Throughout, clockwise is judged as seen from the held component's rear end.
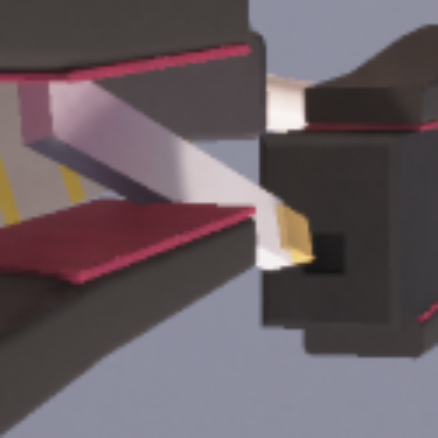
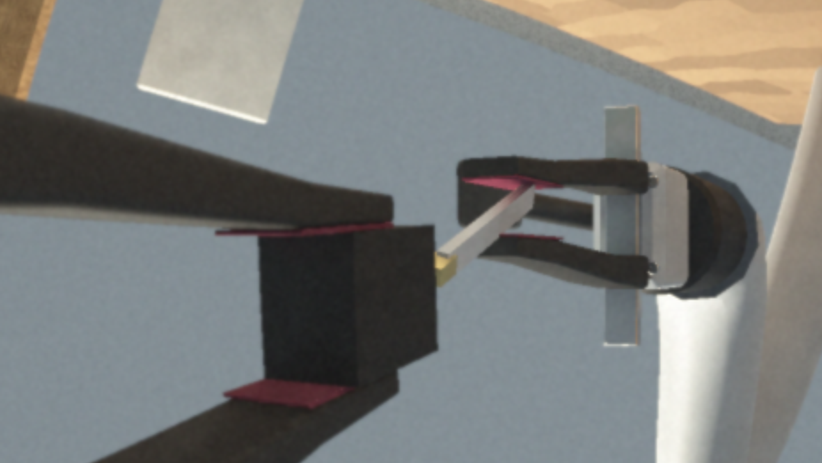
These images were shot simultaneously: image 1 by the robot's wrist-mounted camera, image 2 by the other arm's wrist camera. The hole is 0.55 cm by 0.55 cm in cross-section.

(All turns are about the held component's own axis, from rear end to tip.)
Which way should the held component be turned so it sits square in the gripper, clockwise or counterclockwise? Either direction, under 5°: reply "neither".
clockwise

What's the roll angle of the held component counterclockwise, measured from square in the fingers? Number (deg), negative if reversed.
16
